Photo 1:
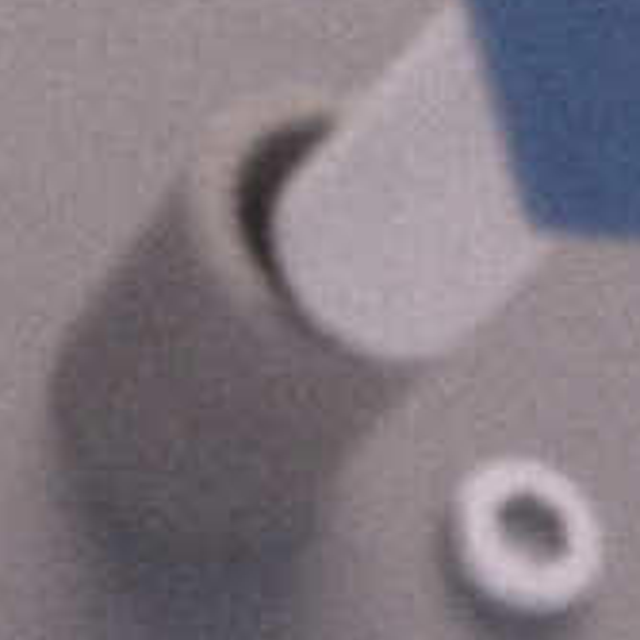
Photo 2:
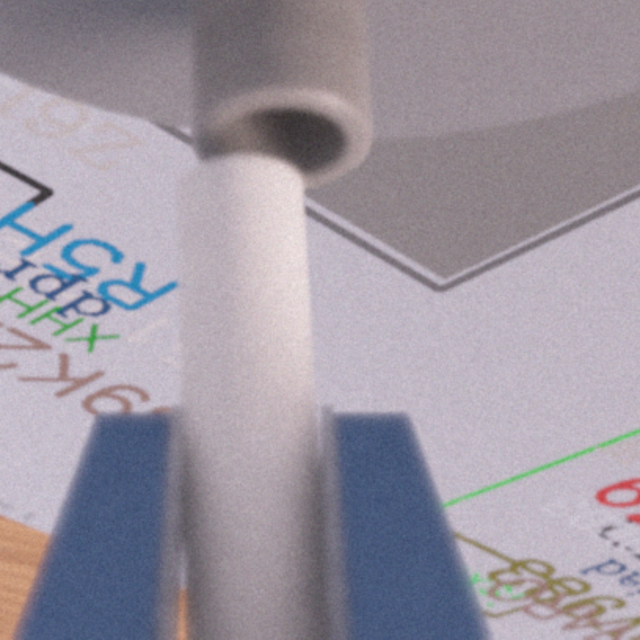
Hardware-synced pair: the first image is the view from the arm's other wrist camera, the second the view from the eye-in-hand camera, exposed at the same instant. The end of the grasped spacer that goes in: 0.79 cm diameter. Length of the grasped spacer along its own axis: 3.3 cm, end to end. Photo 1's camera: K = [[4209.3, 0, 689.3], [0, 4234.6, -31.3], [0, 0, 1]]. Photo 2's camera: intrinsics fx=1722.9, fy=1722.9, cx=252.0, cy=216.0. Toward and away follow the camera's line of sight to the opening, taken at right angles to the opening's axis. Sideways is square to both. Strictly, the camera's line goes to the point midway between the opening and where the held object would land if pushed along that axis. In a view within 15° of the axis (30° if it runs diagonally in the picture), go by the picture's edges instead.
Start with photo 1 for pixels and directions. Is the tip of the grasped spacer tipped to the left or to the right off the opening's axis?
Left
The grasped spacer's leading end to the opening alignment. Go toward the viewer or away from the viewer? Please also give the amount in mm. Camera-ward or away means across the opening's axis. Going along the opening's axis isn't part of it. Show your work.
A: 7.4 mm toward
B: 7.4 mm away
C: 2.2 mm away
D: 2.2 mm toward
Photo 1: tip at x=380, y=256, opening at x=343, y=221
Photo 2: tip at x=239, y=188, opening at x=281, y=146
Let g be the gap along the axis, d the offset away from photo 1's camera, and s the offset to the right in photo 1
s ≈ 1.7 mm
In photo 1 it looks -0.1 mm out along the axis: 0.62 g + 0.78 d - 0.01 s = -0.1
In photo 2 it looks -2.7 mm across the axis (right is positive): 0.91 d - 0.41 s = -2.7
Solving: g = 2.6 mm, d = -2.2 mm
Answer: C
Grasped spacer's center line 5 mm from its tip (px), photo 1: x=447, y=184
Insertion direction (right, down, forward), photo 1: [-0.45, 0.53, 0.72]
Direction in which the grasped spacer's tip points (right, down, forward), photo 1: [-0.50, 0.52, 0.69]
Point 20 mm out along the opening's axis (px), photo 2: x=290, y=438
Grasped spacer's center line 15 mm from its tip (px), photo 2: x=248, y=411
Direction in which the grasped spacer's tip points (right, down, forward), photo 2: [-0.04, -0.88, 0.48]
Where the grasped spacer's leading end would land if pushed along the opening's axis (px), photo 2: x=238, y=153
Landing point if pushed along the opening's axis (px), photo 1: x=351, y=292
